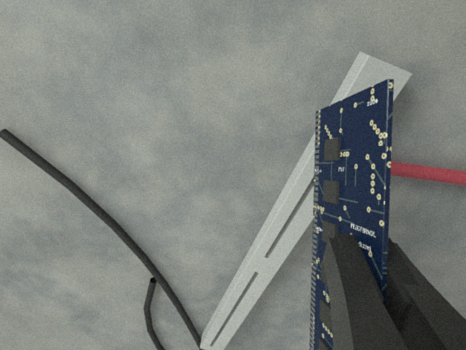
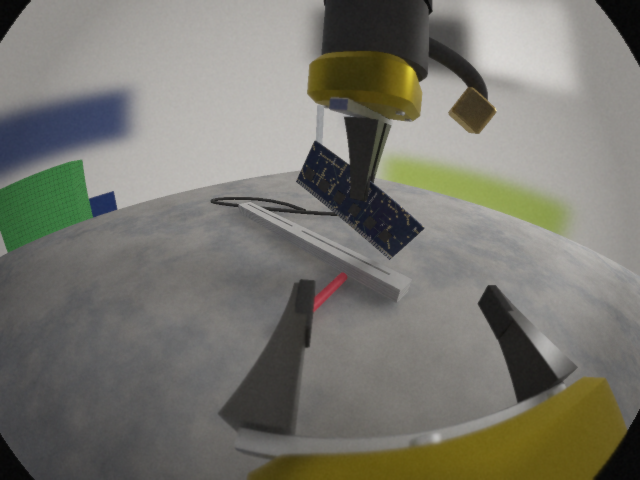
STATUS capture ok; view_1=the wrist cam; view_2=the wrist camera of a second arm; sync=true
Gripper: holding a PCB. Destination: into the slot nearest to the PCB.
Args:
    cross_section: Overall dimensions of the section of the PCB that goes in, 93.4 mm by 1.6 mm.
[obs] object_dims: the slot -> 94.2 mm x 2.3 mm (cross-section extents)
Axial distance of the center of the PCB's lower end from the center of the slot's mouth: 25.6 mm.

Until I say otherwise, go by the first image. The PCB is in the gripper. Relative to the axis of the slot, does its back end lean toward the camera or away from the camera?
toward
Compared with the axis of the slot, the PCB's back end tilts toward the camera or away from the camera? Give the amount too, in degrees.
25.4 degrees toward
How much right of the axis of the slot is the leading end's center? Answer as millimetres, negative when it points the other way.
-0.2
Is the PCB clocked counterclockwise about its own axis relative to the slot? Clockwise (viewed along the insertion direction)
yes
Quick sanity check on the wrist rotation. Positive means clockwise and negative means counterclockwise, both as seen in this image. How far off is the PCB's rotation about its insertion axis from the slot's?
-17.3°
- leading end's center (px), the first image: (314, 232)
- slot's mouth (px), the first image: (305, 194)
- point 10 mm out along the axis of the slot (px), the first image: (308, 207)
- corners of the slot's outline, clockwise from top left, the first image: (358, 104), (363, 106), (269, 256), (265, 255)
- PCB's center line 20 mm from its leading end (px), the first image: (341, 247)
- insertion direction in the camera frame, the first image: [0.08, -0.52, 0.85]
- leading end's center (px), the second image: (342, 219)
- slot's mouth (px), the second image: (339, 249)
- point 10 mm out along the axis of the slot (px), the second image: (340, 238)
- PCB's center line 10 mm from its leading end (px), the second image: (348, 210)
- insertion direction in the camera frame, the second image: [-0.04, 0.90, 0.43]
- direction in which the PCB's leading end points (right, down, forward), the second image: [-0.37, 0.57, 0.74]
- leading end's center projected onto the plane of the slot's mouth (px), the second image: (339, 249)
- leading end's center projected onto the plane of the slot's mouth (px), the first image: (305, 194)
